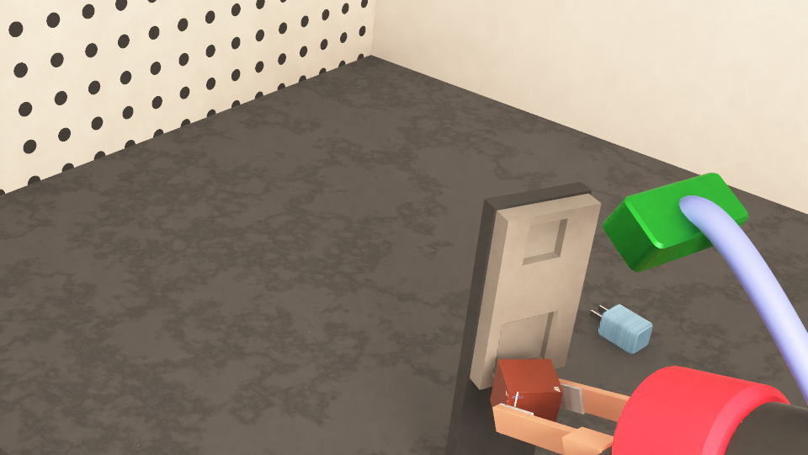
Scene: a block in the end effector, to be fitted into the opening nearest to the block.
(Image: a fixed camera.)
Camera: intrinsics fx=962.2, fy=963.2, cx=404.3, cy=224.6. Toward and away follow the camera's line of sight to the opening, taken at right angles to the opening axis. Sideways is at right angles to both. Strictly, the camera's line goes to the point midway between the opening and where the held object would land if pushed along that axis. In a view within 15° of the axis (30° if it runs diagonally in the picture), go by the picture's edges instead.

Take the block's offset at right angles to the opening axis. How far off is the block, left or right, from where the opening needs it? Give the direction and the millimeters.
17.3 mm left

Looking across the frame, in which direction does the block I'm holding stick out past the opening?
To the left.

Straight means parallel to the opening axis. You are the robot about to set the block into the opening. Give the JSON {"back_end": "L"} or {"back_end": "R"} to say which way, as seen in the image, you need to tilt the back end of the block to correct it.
{"back_end": "R"}

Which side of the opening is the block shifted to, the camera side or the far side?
The far side, 5.7 mm.

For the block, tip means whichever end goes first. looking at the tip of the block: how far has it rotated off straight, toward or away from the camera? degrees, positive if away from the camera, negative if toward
+12°

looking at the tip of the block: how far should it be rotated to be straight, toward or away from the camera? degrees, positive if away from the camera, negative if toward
-12°
